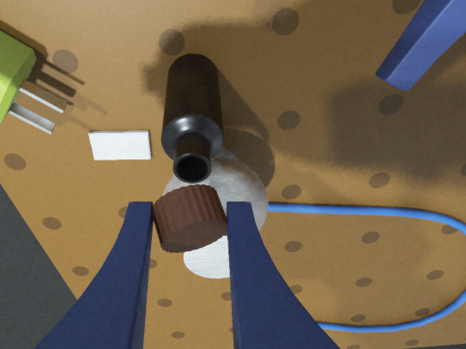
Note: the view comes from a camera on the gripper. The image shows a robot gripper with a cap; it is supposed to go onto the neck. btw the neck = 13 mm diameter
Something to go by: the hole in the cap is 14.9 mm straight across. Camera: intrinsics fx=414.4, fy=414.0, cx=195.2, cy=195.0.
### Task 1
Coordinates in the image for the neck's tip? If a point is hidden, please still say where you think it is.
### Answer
(192, 169)
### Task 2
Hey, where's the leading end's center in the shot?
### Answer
(184, 203)
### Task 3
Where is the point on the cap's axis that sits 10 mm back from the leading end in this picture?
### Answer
(194, 232)
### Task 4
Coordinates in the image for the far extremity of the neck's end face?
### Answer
(191, 184)
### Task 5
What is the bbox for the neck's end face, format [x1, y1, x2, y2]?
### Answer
[172, 153, 211, 183]
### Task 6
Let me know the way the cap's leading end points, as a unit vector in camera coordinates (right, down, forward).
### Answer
[-0.29, -0.84, 0.45]
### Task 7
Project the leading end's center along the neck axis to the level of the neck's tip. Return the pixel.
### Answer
(185, 165)
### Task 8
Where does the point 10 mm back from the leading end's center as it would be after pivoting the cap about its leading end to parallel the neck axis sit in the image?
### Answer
(183, 227)
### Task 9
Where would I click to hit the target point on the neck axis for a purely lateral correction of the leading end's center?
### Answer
(191, 206)
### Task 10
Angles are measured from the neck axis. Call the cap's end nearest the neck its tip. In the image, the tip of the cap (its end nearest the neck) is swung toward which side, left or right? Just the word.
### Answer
left
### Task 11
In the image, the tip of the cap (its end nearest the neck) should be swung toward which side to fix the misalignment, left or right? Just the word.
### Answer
right
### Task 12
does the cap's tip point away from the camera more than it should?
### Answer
no
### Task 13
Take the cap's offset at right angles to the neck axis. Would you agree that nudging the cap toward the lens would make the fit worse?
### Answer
Yes
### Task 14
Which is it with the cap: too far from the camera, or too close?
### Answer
Too close to the camera, 1.5 mm.
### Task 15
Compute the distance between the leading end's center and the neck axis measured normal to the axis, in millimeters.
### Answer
2.7 mm
